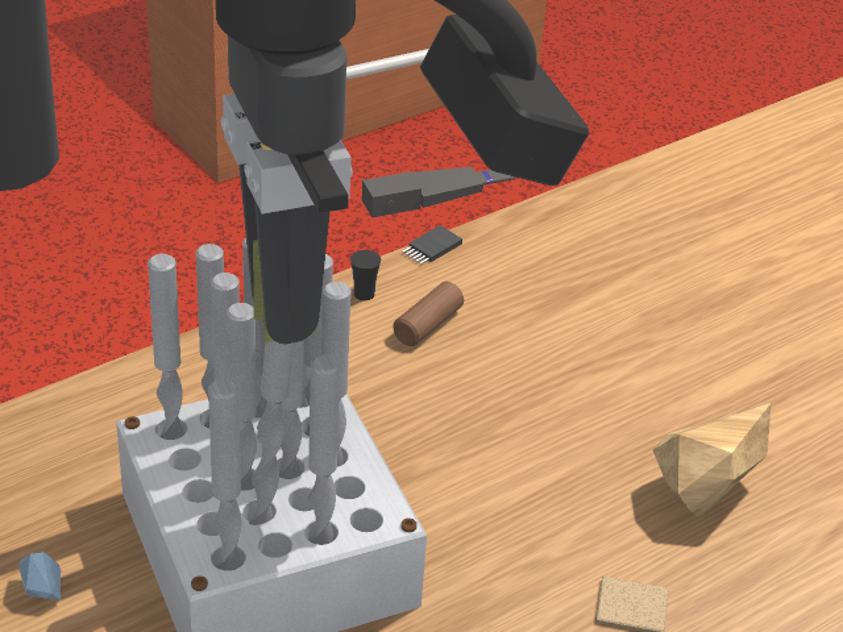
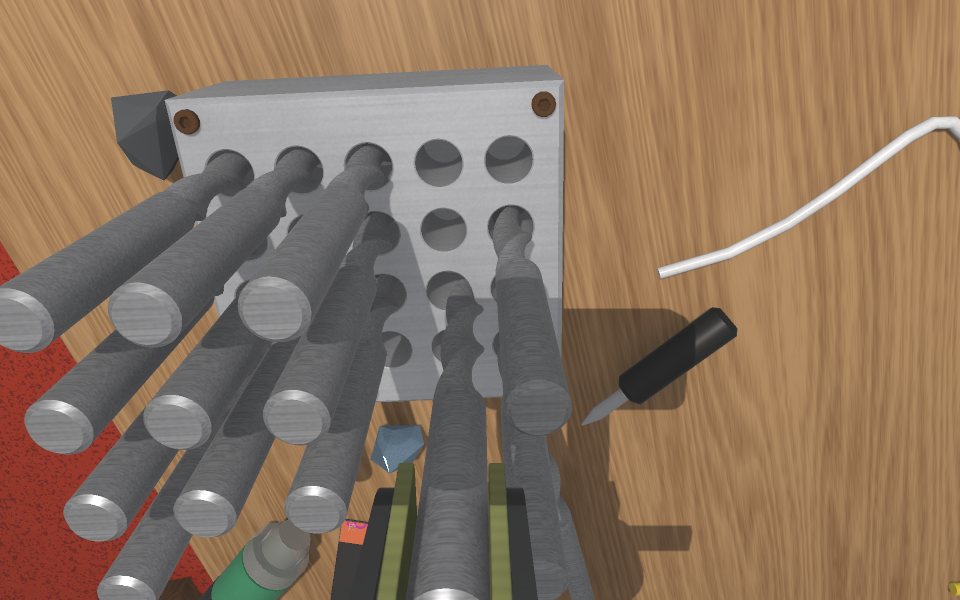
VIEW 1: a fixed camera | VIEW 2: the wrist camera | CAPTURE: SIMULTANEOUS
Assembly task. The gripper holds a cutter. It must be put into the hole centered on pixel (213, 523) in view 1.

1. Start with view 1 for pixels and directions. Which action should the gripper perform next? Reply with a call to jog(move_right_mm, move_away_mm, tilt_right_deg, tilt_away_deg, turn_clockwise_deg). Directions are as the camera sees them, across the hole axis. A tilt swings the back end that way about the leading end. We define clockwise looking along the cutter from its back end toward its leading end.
jog(-18.4, -0.4, -5, -1, 0)

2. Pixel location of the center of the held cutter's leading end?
(260, 519)

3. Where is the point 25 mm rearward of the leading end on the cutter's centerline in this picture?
(265, 473)

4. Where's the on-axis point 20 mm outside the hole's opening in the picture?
(211, 487)

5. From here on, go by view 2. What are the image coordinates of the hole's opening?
(452, 347)

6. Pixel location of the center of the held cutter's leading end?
(465, 295)

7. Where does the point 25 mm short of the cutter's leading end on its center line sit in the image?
(463, 328)

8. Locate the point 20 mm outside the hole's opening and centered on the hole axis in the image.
(449, 383)

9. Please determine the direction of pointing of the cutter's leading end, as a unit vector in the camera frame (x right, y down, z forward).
[0.00, -0.34, 0.94]

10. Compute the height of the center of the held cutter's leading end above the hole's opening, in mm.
0.6 mm

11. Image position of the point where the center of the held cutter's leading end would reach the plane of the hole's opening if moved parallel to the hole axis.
(465, 294)

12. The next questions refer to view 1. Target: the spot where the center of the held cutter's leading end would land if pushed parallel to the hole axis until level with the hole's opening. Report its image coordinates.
(260, 520)

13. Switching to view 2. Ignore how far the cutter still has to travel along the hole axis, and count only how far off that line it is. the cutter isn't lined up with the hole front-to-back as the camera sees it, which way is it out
forward, toward the camera
